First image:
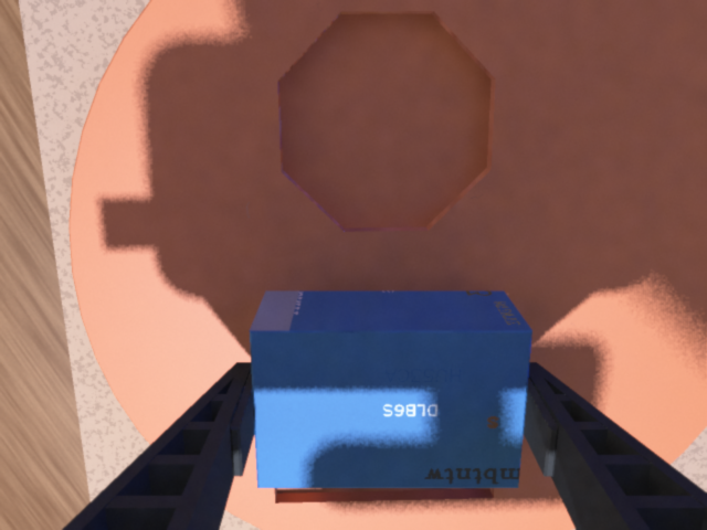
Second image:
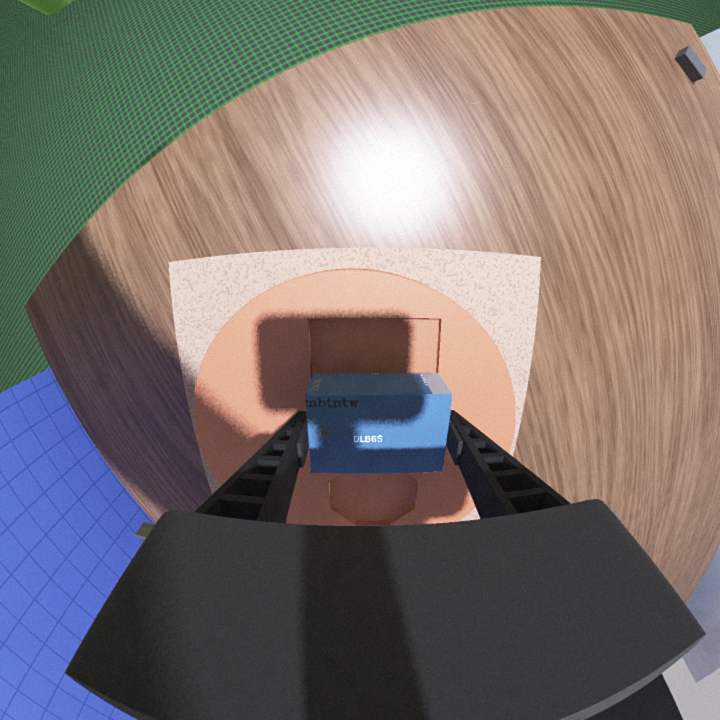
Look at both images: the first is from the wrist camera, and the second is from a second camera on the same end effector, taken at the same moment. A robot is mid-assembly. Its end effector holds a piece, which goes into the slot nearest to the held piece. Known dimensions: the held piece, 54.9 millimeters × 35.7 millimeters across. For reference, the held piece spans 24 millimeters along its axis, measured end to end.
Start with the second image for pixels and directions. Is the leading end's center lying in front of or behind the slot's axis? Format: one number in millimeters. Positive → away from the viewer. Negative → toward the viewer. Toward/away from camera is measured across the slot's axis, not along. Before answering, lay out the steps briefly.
The second image: leading end at (376, 410), slot at (374, 360)
The first image: leading end at (383, 360), slot at (385, 435)
Let g be the gap along the axis, d the offset away from the second image's camera, and s the offset to the right in the second image
s ≈ -0.5 mm
In the second image it looks 22.4 mm out along the axis: 0.31 g + 0.95 d + 0.01 s = 22.4
In the first image it looks -17.2 mm out along the axis: 0.52 g - 0.85 d - 0.06 s = -17.2
Solving: g = 3.5 mm, d = 22.4 mm
So: +22.4
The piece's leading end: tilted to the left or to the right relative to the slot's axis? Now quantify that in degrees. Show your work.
Leading end at (376, 410)
20 mm back along its center line: (378, 431)
If it were straight, that would be at (377, 432)
The difference has a component of 1.3 px to the right
At about 2.51 px/mm, that's 1.3 / 2.51 = 0.5 mm
Its back end leans asin(0.5 / 20) = 1° that way, so its leading end points to the left
So: 1 degree left
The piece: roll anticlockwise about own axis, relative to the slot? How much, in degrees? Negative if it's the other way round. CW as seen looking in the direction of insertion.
-1
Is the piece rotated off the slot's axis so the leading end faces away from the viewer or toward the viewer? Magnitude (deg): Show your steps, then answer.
If it were straight, the piece would be seen about 26° from end-on
It's seen about 26° from end-on
Its back end leans 26 - 26 = 0°
So: 0 degrees
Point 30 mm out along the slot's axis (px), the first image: (395, 513)
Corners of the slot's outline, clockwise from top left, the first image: (268, 369), (501, 364), (493, 498), (275, 503)
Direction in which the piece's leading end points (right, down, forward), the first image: [0.00, -0.29, 0.96]
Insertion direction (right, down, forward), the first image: [-0.02, -0.27, 0.96]
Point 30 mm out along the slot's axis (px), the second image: (376, 387)
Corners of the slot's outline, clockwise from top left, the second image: (307, 318), (441, 318), (436, 400), (312, 400)
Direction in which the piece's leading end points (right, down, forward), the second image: [0.00, -0.29, 0.96]
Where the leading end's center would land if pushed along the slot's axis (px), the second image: (375, 406)
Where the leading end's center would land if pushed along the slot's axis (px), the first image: (382, 354)
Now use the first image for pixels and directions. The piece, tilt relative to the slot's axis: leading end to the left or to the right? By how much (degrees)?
2 degrees right
